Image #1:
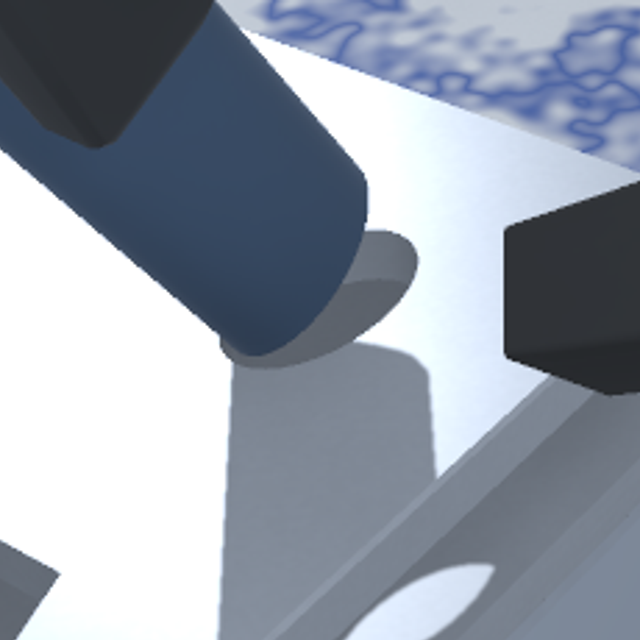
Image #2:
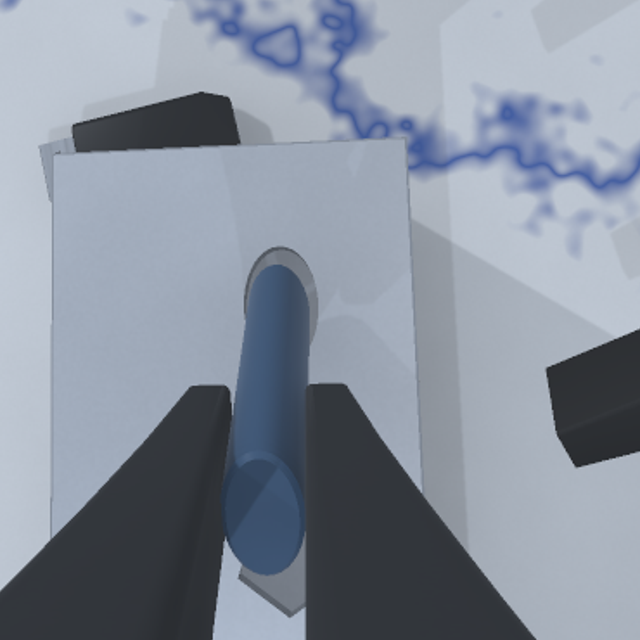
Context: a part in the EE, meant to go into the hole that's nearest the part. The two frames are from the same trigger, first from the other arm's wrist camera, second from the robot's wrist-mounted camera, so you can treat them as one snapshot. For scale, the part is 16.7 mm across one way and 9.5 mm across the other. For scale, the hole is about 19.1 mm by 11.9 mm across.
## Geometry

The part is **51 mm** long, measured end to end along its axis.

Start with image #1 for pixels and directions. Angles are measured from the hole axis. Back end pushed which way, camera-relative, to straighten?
Away from the camera.
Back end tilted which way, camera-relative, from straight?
Toward the camera.
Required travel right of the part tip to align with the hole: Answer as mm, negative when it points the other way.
0.9
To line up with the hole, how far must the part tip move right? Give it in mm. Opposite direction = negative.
0.9
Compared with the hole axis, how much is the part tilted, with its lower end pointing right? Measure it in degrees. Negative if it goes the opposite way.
21
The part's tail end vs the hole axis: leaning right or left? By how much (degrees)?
Left, 21 degrees
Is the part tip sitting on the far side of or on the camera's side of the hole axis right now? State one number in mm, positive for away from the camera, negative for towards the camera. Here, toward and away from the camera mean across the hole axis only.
-0.8
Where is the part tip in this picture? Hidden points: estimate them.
x=300, y=261
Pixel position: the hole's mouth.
x=319, y=296
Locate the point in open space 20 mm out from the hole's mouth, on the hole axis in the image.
x=274, y=58
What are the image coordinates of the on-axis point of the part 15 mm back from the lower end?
x=197, y=158
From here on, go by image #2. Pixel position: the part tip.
x=279, y=312
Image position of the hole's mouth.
x=280, y=305
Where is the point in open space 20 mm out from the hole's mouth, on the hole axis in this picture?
x=271, y=296
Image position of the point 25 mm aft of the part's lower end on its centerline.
x=272, y=395
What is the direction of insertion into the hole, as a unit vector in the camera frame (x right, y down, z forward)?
[0.14, 0.16, 0.98]
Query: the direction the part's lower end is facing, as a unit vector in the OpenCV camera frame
[0.11, -0.36, 0.93]
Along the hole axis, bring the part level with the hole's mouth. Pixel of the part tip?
x=280, y=313
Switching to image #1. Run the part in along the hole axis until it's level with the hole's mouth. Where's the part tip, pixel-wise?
x=308, y=304
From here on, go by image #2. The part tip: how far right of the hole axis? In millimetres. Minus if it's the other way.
0.0
